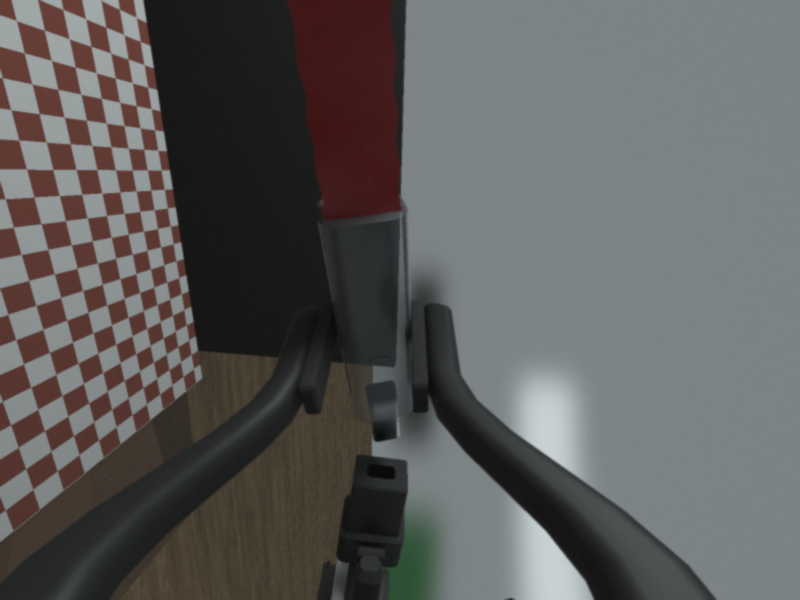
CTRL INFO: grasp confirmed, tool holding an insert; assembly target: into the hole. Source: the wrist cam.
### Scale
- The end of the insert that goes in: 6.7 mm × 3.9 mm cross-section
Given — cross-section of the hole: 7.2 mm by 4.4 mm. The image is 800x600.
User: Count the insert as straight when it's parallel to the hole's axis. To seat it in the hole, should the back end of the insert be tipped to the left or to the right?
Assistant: right
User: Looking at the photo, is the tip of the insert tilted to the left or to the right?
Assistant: To the right.
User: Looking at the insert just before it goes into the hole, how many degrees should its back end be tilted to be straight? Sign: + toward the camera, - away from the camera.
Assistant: -18°
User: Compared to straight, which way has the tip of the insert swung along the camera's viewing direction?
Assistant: Away from the camera
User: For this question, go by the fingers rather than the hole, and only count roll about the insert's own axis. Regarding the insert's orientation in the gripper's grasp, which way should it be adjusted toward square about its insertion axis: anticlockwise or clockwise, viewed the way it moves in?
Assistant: Clockwise
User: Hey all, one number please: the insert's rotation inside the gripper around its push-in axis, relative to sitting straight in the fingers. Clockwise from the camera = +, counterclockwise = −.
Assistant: -12°
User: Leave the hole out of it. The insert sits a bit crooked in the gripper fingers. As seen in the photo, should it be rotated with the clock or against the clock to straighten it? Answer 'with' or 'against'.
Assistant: with
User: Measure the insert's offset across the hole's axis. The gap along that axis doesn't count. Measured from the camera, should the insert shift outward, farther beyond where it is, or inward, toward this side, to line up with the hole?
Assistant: Inward
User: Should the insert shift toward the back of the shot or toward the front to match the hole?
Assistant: Toward the front
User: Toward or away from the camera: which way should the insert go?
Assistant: Toward the camera
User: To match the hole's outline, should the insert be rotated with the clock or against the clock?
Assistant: with
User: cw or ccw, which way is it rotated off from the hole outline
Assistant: ccw
